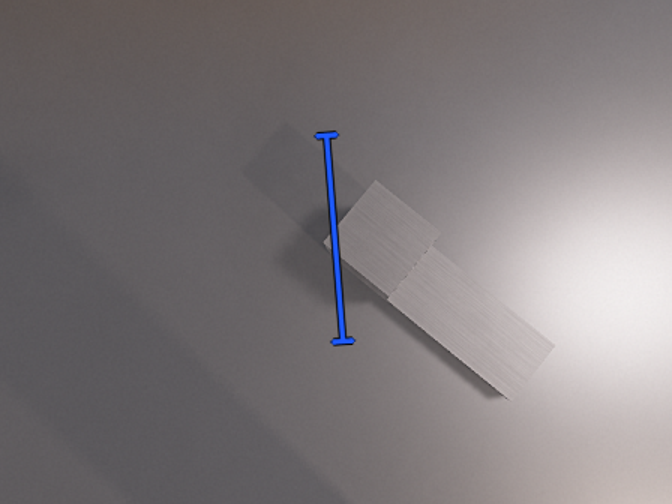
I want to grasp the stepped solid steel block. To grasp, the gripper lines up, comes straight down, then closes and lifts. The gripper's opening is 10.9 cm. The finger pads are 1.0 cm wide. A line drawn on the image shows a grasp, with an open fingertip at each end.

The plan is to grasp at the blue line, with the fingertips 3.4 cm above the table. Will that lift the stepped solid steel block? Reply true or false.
false
